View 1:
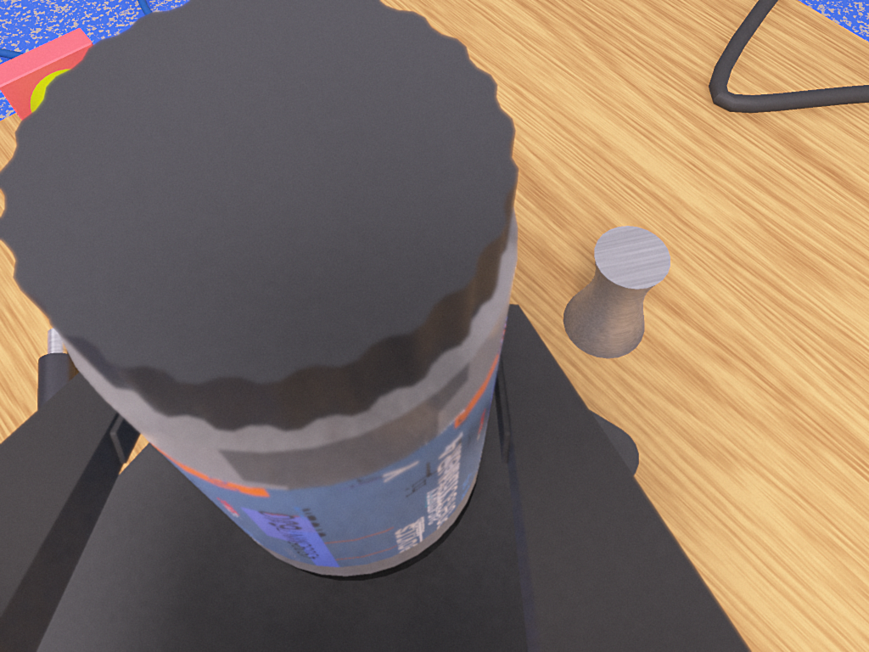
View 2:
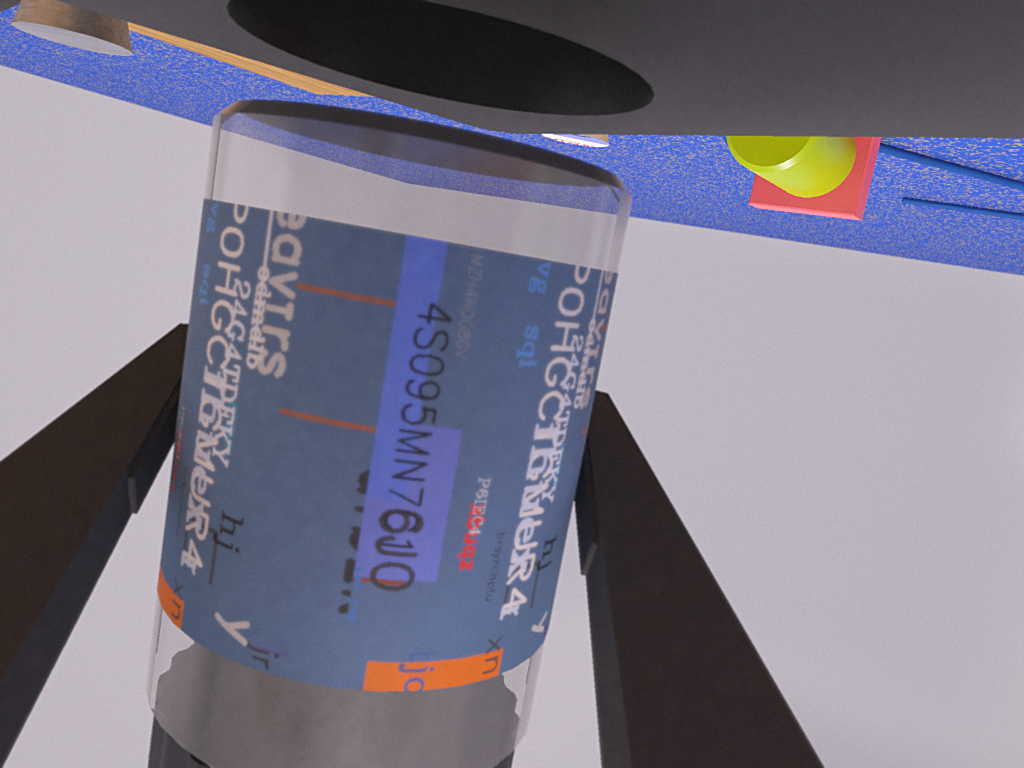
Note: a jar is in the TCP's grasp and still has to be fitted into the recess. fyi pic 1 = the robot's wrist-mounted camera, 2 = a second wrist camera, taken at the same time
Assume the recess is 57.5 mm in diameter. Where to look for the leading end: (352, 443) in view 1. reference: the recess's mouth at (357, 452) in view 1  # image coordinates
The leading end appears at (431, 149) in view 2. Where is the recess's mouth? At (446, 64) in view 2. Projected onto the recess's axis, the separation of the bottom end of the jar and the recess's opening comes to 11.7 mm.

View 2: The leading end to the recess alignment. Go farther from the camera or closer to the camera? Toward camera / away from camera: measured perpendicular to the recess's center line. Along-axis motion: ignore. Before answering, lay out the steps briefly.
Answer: View 2: leading end at (431, 149), recess at (446, 64)
View 1: leading end at (352, 443), recess at (357, 452)
Let g be the gap along the axis, d the offset away from view 2's camera, and s the offset to the right in view 2
s ≈ -0.1 mm
In view 2 it looks 11.1 mm out along the axis: 0.98 g + 0.2 d = 11.1
In view 1 it looks 2.4 mm out along the axis: 0.33 g + 0.89 d + 0.33 s = 2.4
Solving: g = 11.7 mm, d = -1.6 mm
So: Farther

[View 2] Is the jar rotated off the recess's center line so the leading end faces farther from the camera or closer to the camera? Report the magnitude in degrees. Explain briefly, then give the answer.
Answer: Leading end at (431, 149)
50 mm back along its center line: (376, 496)
If it were straight, that would be at (376, 496)
The difference has a component of 0.0 px closer to the camera
At about 2.09 px/mm, that's 0.0 / 2.09 = 0.0 mm
Its rear end leans asin(0.0 / 50) = 0° that way
So: 0°

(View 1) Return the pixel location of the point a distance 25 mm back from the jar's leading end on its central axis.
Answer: (339, 399)

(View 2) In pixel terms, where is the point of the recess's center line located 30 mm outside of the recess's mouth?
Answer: (411, 280)

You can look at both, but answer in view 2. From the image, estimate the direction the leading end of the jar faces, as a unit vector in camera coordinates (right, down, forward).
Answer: [0.18, -0.97, -0.15]

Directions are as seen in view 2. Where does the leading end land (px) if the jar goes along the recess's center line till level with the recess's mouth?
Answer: (445, 61)

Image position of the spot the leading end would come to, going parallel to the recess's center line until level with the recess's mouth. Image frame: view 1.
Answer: (357, 459)
